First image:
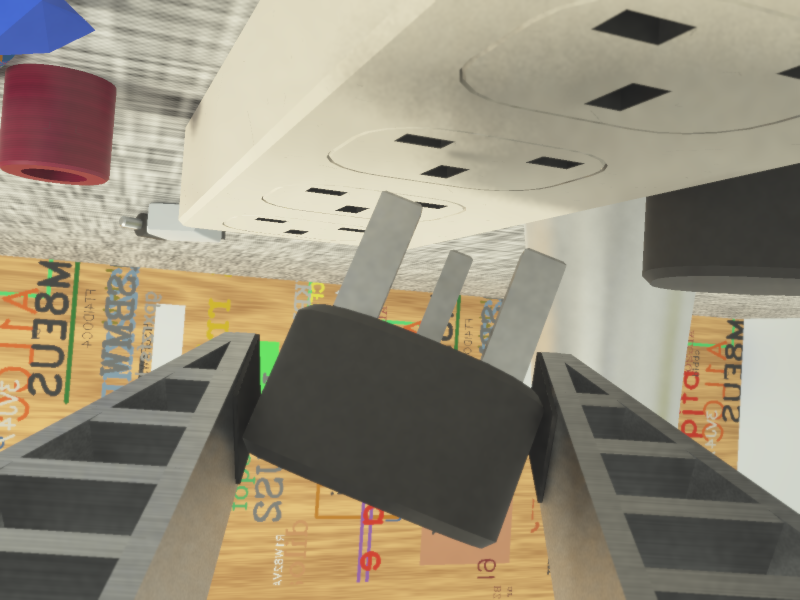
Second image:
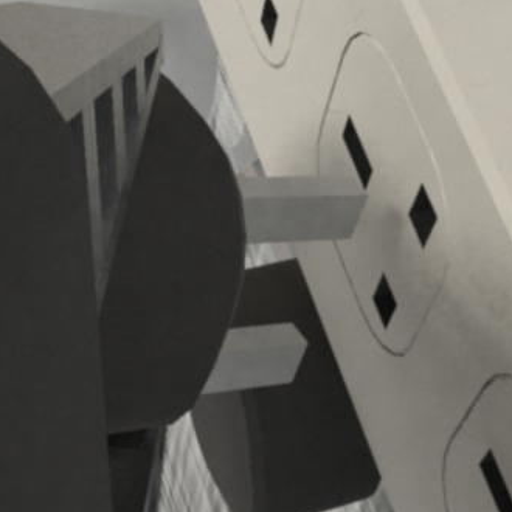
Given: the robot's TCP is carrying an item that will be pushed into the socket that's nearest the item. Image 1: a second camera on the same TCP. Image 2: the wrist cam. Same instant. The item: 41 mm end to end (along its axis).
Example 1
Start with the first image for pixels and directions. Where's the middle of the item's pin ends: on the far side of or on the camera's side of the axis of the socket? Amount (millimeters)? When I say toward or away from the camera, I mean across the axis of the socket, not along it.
camera's side, 2.3 mm
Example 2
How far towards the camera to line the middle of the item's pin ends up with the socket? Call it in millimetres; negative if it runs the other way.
-2.3
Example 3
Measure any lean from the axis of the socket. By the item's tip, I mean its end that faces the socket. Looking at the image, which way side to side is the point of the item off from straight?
Right
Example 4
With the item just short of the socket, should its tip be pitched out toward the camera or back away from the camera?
Out toward the camera
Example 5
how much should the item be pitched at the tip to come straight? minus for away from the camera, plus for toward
+10.6°
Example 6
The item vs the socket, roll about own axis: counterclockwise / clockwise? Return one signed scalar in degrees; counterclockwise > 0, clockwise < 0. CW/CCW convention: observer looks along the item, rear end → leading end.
21.1
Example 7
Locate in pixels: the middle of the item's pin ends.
(465, 246)
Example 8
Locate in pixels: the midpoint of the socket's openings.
(463, 163)
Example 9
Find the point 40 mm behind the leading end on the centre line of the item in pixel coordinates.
(367, 489)
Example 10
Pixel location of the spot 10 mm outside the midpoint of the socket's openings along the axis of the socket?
(459, 226)
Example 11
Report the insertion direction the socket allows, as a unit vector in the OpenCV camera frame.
[0.06, -1.00, 0.05]
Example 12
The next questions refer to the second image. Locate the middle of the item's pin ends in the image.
(285, 236)
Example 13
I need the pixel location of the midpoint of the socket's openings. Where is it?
(376, 199)
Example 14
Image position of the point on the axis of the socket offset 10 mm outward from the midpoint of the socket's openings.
(304, 214)
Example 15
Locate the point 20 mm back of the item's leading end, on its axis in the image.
(143, 242)
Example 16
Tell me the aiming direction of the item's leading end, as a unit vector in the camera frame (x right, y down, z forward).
[0.73, -0.02, 0.68]
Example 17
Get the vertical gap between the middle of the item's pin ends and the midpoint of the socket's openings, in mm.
13.5 mm
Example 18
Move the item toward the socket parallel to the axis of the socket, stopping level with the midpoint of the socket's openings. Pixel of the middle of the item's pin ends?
(383, 215)
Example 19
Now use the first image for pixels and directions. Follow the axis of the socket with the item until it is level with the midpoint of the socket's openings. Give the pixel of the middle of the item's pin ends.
(470, 161)
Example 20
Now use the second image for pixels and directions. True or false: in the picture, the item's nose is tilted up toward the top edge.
False
